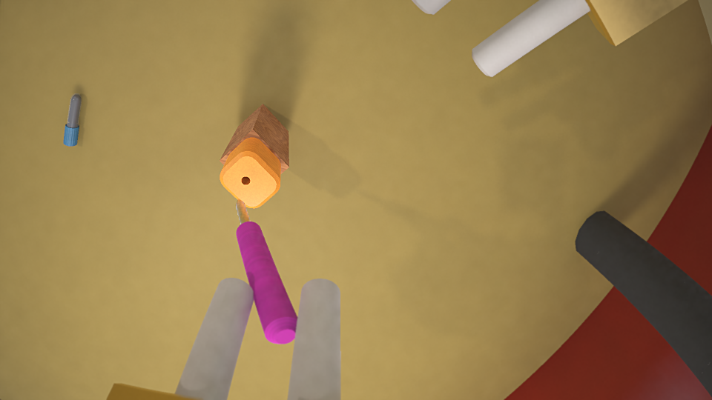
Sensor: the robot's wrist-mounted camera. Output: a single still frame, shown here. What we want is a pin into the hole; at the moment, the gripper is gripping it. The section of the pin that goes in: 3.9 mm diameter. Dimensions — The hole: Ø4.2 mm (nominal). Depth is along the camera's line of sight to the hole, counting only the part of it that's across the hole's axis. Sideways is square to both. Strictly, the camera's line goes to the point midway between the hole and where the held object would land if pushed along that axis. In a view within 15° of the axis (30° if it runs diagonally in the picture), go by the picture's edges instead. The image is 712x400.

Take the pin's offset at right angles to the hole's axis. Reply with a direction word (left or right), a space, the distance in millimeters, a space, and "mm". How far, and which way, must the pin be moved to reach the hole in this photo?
right 1.0 mm
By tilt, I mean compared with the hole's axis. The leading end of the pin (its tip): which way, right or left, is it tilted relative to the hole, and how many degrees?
Left, 13.0°
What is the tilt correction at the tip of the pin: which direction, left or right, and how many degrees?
Right, 13.0°
